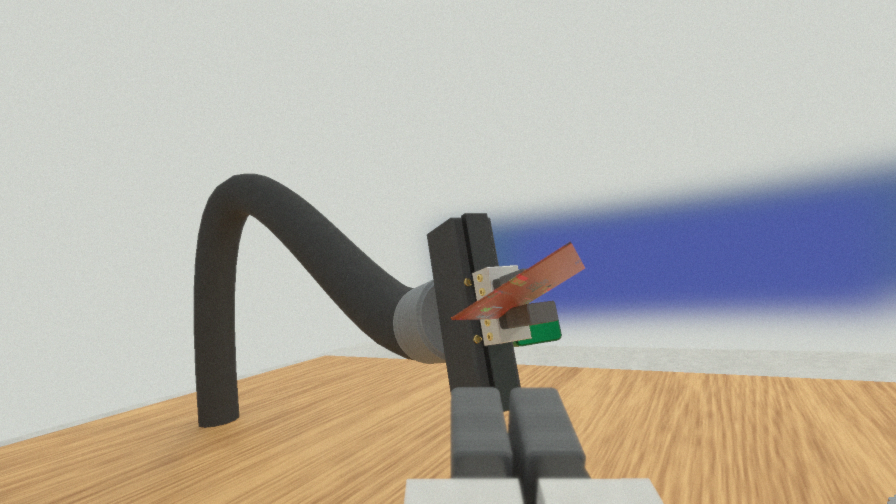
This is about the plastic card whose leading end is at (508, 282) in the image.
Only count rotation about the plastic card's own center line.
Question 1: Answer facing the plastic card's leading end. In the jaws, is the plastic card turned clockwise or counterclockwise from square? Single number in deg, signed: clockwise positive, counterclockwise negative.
-21
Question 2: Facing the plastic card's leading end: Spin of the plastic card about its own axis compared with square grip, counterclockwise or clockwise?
counterclockwise
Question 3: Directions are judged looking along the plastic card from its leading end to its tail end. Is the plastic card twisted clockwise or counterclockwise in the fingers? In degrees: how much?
counterclockwise, 21 degrees
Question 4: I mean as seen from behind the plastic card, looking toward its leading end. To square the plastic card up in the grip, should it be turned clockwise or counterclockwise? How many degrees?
counterclockwise, 21 degrees
